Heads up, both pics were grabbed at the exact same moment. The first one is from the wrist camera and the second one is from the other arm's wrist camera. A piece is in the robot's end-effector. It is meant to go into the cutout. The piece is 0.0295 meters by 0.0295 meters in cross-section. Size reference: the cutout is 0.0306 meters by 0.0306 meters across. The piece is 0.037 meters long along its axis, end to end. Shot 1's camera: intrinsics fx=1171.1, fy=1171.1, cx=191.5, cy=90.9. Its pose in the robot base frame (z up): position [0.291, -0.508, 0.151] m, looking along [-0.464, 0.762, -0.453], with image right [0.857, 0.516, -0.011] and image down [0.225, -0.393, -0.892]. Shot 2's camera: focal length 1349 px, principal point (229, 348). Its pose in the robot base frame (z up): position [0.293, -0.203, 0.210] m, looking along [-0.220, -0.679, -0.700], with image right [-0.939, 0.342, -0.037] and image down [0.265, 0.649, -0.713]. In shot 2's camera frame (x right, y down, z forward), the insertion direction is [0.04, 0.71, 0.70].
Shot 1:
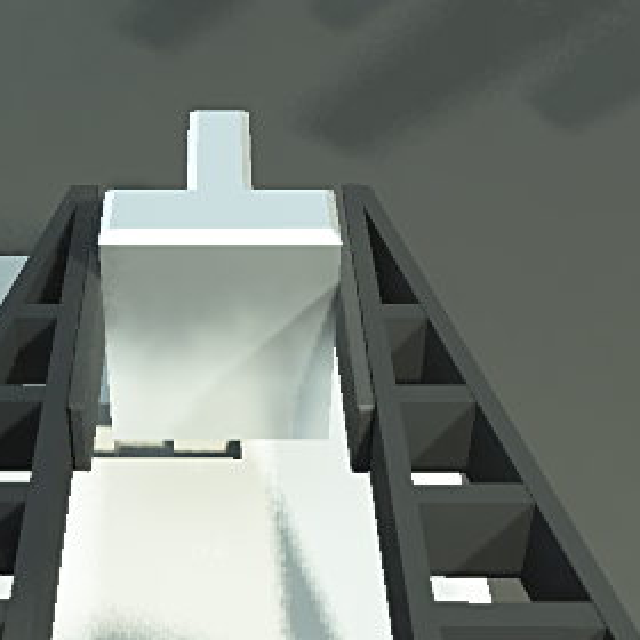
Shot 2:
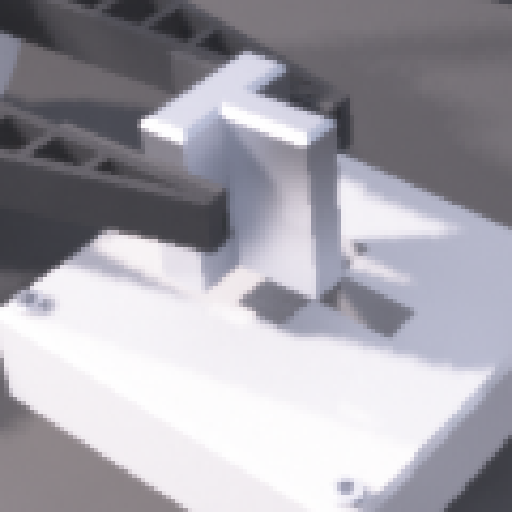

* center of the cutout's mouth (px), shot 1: (143, 387)
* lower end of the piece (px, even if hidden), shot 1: (220, 368)
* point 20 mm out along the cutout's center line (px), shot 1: (139, 284)
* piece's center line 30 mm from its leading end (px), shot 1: (219, 205)
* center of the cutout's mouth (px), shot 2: (340, 293)
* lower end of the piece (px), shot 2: (270, 267)
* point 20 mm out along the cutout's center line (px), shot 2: (343, 216)
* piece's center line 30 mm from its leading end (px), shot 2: (258, 136)
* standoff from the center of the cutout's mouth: 11.1 mm
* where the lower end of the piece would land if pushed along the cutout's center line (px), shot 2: (271, 308)
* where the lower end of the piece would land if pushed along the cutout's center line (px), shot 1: (220, 425)
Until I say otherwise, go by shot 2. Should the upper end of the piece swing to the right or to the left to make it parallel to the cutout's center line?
right
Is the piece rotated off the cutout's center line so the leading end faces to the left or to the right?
right
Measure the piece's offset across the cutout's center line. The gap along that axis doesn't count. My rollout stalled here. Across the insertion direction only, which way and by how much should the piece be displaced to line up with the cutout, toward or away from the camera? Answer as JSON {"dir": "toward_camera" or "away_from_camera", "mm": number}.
{"dir": "away_from_camera", "mm": 4.5}
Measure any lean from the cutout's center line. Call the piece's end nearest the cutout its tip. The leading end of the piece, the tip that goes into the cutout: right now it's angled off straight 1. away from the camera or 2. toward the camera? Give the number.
2
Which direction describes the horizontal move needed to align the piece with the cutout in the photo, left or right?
Right
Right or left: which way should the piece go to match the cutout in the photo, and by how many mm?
Right, 14.1 mm
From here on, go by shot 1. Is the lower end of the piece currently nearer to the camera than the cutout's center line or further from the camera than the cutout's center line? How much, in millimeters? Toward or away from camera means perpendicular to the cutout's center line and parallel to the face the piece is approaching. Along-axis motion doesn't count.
nearer, 8.9 mm
